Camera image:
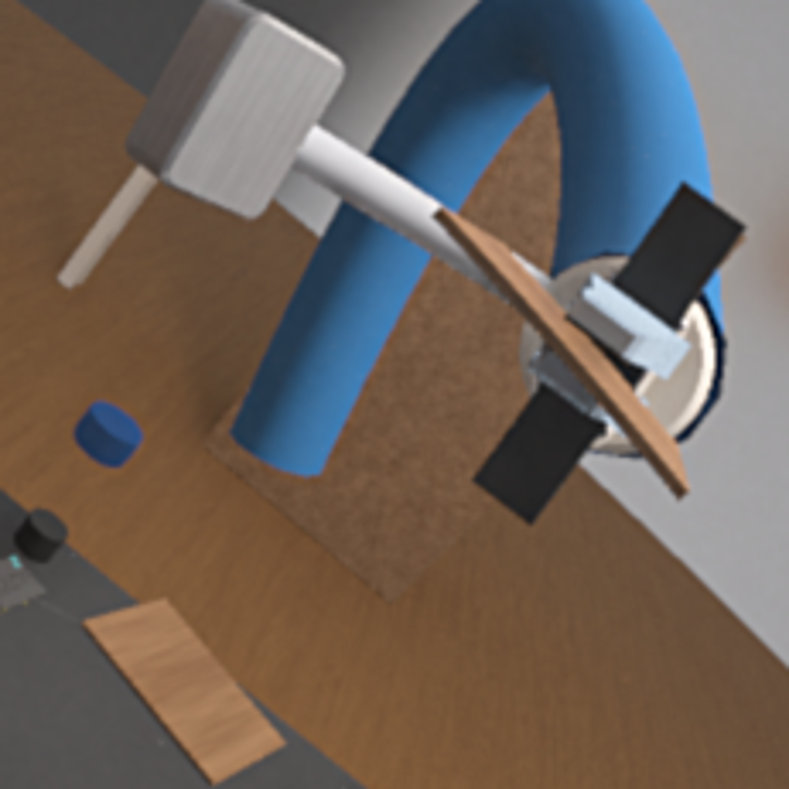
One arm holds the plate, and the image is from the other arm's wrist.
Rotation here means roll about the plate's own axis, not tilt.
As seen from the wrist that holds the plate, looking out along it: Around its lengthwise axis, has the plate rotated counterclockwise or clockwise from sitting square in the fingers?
Counterclockwise
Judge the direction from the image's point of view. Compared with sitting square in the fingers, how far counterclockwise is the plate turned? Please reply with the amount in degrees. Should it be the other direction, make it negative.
-13
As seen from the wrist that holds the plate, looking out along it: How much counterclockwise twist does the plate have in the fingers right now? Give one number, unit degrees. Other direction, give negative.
+13
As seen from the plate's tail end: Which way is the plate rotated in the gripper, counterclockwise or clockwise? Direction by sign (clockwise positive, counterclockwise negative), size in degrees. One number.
-13
